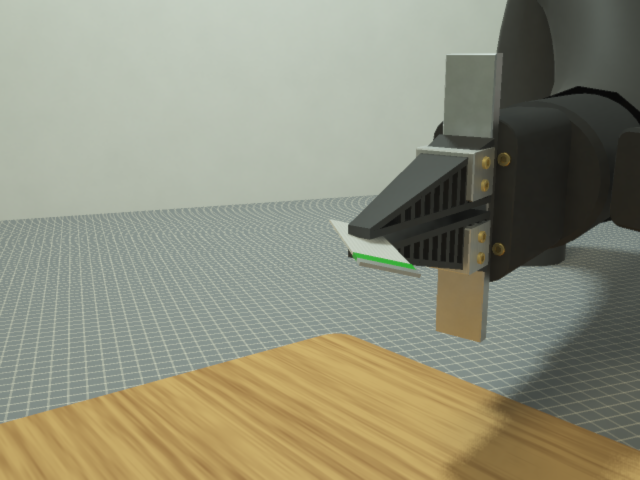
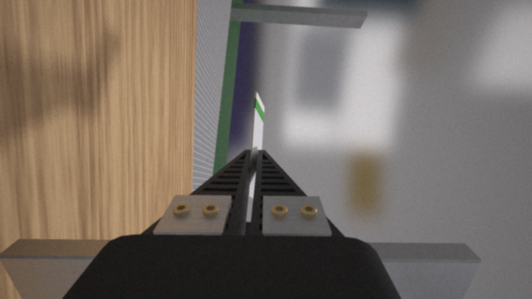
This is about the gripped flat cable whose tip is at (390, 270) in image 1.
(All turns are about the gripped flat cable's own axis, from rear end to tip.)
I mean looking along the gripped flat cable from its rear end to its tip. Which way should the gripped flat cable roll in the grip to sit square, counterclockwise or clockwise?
Clockwise

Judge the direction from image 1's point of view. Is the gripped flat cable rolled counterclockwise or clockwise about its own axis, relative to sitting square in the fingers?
Clockwise

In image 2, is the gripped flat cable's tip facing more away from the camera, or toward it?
Away

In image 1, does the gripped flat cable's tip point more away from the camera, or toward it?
Toward

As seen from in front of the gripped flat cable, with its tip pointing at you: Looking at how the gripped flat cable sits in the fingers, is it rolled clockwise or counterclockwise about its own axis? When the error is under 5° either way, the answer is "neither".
Clockwise

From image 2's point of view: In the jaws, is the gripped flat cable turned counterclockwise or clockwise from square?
Counterclockwise
